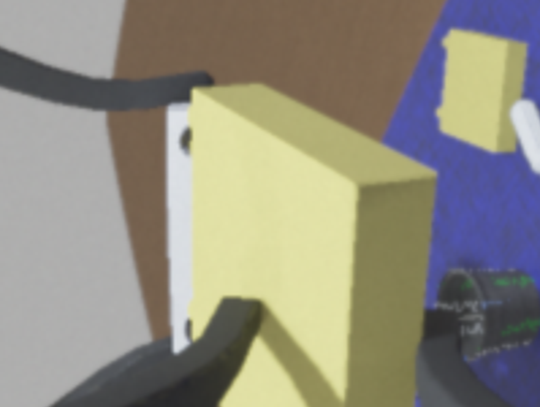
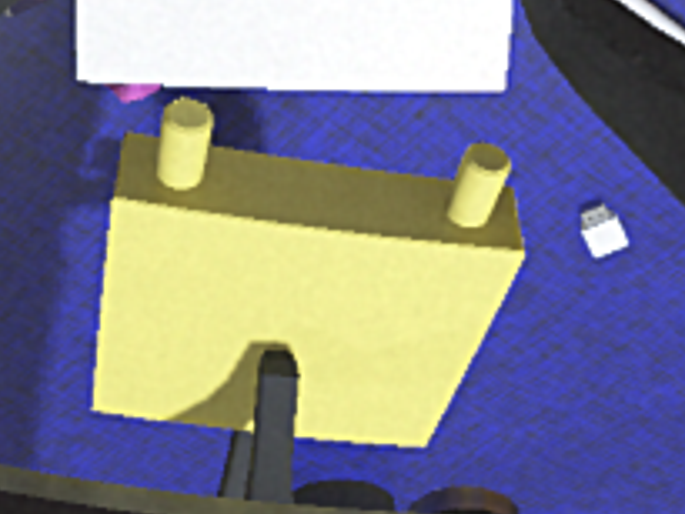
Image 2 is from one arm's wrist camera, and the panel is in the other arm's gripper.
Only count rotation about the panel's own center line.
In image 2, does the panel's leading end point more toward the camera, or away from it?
toward

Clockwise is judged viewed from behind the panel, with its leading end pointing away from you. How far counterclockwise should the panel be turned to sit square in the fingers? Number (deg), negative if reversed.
2

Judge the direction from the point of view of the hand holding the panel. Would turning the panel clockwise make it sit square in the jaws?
no
